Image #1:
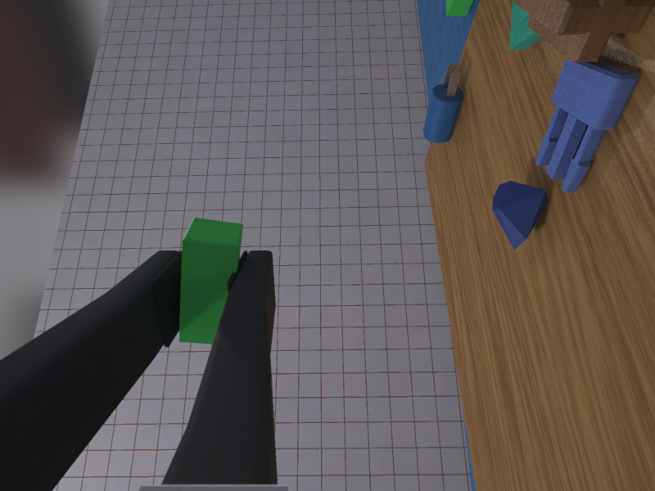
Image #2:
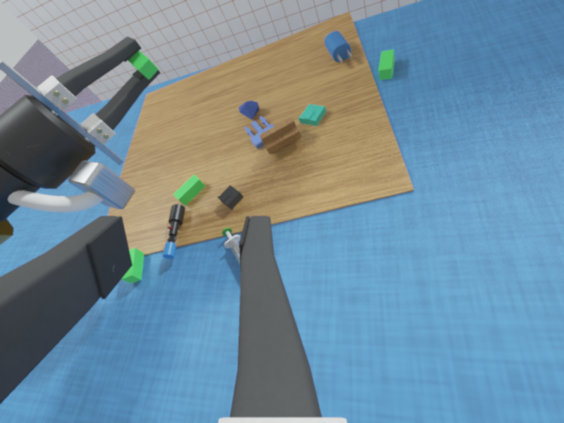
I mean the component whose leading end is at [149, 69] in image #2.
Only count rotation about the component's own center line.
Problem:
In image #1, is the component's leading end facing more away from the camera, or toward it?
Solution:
toward
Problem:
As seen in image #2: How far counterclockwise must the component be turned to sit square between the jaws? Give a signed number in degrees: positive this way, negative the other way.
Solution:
-8
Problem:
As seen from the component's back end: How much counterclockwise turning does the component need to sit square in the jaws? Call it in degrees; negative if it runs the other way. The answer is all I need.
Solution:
8
